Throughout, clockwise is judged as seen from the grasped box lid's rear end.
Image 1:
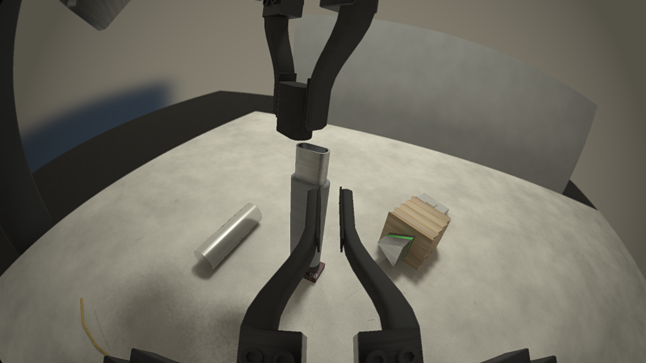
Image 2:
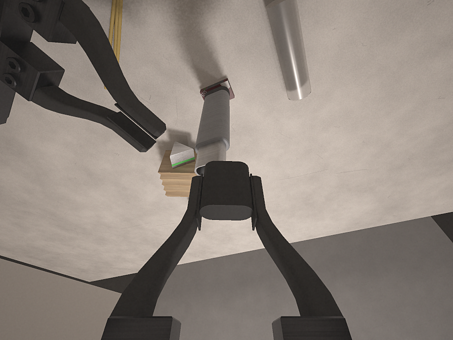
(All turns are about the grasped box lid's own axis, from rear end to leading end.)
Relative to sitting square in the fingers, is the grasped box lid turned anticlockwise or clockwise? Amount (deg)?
2 degrees clockwise
